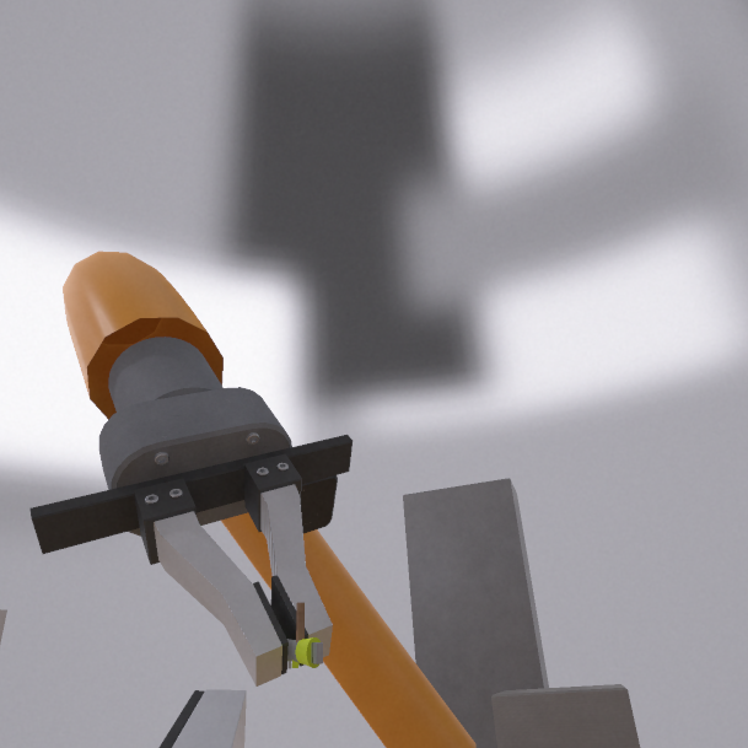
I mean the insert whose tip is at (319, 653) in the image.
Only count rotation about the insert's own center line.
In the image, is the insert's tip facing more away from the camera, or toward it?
toward
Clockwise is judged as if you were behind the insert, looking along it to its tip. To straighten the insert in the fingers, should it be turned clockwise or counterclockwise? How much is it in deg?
clockwise, 19°
